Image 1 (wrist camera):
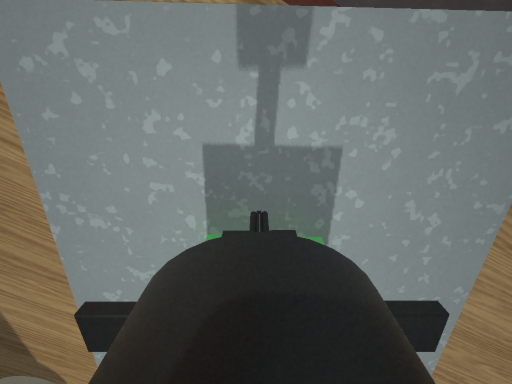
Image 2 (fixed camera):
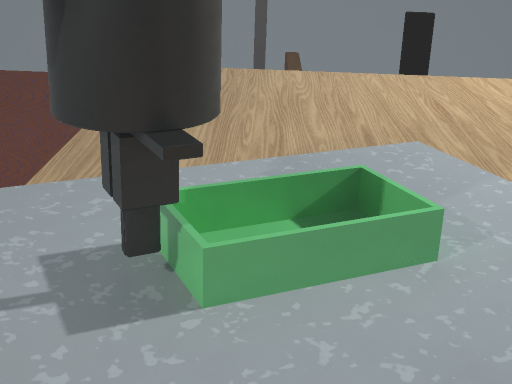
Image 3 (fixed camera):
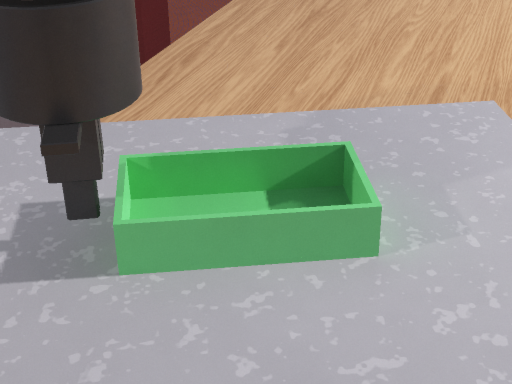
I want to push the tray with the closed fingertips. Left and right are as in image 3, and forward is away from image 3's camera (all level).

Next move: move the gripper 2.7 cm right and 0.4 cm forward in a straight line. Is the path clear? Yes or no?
No
